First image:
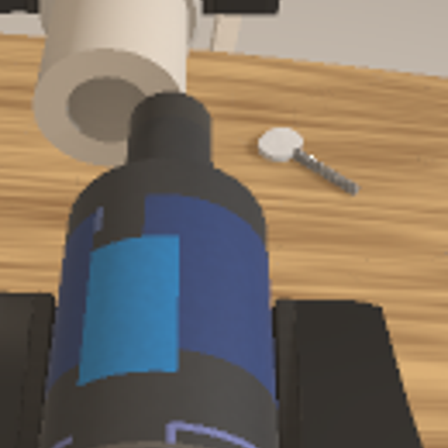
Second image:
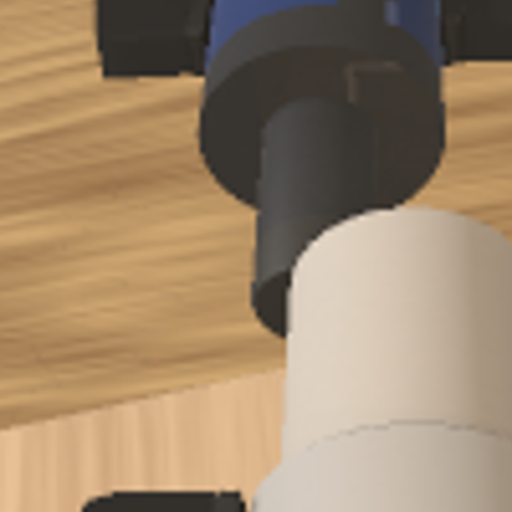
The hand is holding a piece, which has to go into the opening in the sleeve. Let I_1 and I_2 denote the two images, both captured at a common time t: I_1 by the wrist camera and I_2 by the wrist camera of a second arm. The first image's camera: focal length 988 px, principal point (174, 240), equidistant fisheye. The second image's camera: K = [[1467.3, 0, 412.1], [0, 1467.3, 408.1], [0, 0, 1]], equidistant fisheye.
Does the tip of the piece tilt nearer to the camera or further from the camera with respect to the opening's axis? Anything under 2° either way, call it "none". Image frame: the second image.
none
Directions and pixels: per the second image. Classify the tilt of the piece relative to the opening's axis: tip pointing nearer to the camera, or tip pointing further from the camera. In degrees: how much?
further, 1°
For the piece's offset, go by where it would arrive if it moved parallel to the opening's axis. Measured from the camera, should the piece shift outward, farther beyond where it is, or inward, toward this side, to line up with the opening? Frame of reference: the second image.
Inward
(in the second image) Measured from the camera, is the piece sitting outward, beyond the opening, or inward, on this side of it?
Outward
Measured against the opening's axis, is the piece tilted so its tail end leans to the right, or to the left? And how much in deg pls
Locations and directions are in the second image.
0°
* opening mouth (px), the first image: (108, 110)
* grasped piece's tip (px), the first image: (170, 122)
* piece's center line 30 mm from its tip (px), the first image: (161, 387)
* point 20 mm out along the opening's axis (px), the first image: (90, 273)
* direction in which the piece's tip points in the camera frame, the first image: [0.02, -0.72, 0.70]
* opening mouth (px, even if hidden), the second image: (411, 293)
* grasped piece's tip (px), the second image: (315, 306)
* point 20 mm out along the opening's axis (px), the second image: (408, 75)
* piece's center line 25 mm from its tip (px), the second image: (325, 39)
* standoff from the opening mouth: 0.2 mm
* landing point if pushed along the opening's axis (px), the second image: (315, 309)
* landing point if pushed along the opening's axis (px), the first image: (171, 121)
